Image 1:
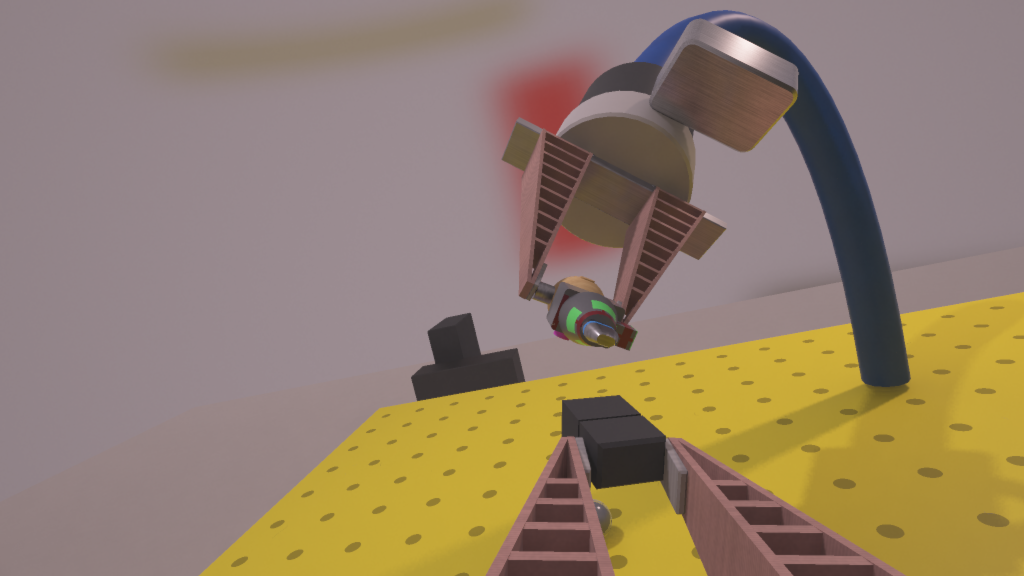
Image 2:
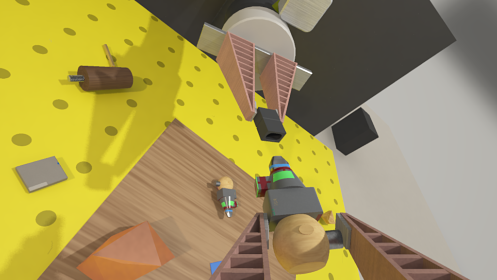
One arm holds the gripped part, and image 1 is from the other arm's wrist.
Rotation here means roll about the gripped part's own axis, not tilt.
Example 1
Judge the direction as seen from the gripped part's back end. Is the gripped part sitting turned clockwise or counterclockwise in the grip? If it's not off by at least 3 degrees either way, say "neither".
Clockwise
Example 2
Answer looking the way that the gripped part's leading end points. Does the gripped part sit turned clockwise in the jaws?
Yes
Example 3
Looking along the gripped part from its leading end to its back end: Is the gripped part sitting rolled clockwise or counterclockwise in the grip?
Counterclockwise
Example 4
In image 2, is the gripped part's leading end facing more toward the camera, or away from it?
Away
